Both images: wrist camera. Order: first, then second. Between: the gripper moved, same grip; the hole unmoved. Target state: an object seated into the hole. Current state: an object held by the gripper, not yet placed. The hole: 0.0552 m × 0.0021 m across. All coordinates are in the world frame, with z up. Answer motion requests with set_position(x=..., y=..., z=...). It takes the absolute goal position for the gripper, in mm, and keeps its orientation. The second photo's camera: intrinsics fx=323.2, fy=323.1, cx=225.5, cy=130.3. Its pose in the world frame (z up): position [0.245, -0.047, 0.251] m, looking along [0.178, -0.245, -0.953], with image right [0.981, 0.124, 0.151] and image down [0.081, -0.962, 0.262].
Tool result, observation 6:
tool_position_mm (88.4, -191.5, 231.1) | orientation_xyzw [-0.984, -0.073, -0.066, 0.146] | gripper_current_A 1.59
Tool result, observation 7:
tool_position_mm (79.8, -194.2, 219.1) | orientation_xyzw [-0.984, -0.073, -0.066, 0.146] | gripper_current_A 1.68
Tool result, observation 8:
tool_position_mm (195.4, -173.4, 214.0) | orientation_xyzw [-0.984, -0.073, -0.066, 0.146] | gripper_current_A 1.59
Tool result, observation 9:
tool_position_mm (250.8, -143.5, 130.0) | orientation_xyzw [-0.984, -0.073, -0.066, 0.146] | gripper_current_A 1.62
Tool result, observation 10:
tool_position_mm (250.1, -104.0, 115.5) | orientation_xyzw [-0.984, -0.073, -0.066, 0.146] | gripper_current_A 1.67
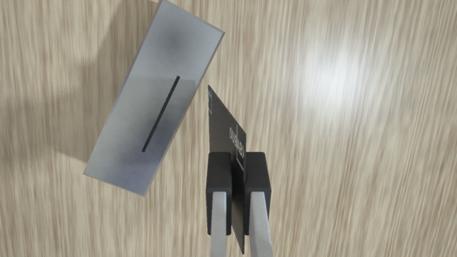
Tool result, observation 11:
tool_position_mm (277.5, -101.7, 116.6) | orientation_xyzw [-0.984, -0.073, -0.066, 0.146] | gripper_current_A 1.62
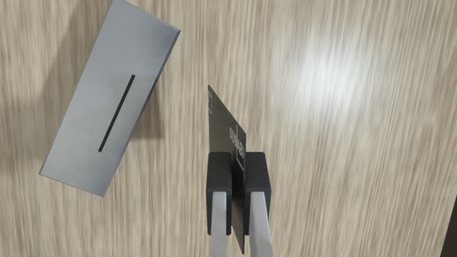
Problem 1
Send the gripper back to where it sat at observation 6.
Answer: set_position(x=88.4, y=-191.5, z=231.1)

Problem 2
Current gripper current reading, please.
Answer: 1.62 A

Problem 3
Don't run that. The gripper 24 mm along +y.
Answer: set_position(x=277.5, y=-77.7, z=116.6)
